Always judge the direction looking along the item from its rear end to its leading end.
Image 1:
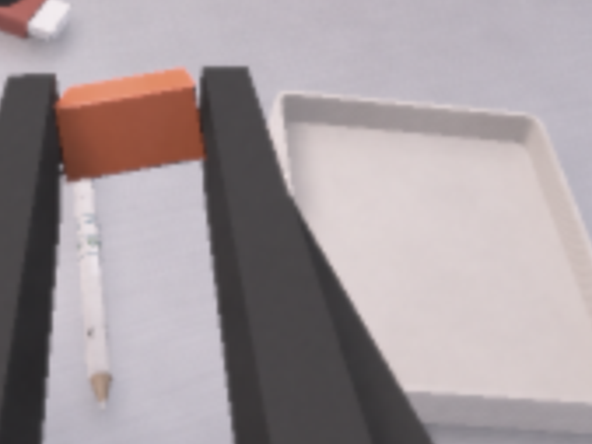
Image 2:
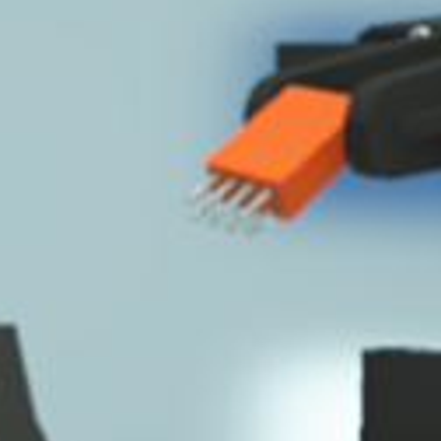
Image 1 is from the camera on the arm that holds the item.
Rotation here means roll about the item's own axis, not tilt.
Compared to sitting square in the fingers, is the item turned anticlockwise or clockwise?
Anticlockwise
